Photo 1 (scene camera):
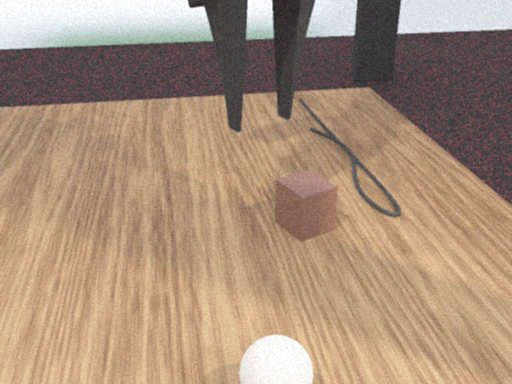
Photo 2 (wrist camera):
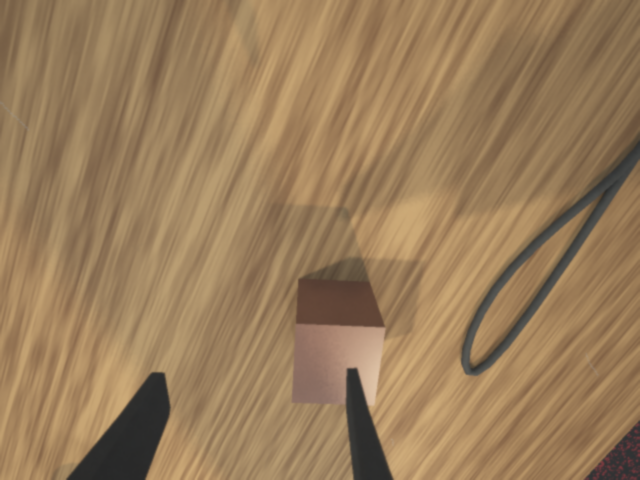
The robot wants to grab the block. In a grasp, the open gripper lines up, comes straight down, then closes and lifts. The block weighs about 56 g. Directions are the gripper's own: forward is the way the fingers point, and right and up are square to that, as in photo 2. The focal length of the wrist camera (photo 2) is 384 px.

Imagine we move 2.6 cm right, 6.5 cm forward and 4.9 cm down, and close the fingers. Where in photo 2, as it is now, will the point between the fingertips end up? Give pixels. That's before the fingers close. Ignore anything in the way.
[335, 374]

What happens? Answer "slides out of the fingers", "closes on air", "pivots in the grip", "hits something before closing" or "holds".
holds

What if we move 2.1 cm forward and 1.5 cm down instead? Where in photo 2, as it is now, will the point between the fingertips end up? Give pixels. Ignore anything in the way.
[267, 381]

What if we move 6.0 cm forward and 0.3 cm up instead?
[275, 280]

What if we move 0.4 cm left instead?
[240, 388]

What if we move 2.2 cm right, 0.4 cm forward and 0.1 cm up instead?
[338, 371]

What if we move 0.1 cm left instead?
[252, 388]

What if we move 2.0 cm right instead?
[332, 386]
